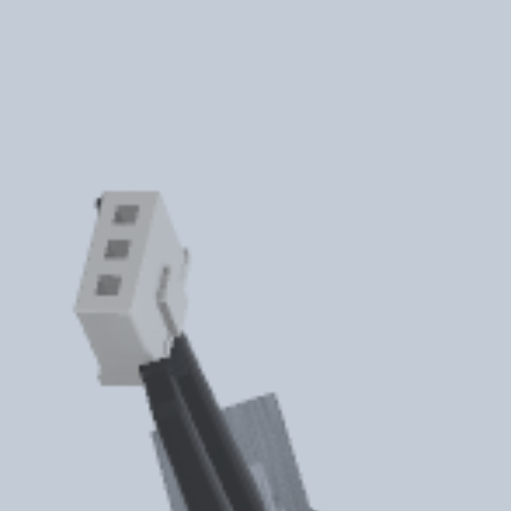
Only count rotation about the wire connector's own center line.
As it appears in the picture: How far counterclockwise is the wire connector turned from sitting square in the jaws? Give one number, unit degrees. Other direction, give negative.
-24
